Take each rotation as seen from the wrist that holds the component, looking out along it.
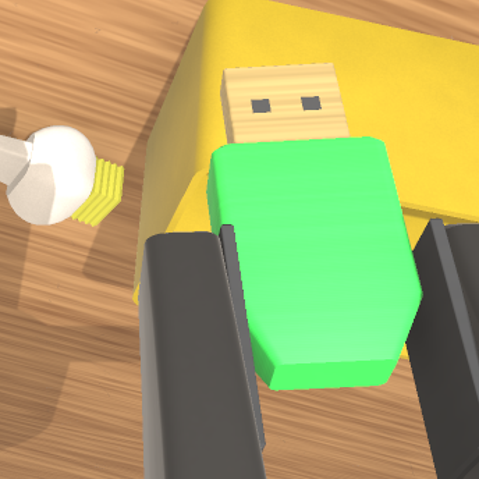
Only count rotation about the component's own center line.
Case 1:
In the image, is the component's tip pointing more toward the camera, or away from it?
Away
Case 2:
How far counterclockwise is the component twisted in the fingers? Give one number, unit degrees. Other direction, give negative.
+2
